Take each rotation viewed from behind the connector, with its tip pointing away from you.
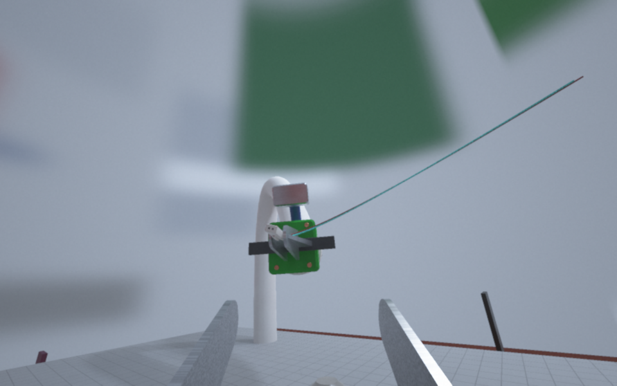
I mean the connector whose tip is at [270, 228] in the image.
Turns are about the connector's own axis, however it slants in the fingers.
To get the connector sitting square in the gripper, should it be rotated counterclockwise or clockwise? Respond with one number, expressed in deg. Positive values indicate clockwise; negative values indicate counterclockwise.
18
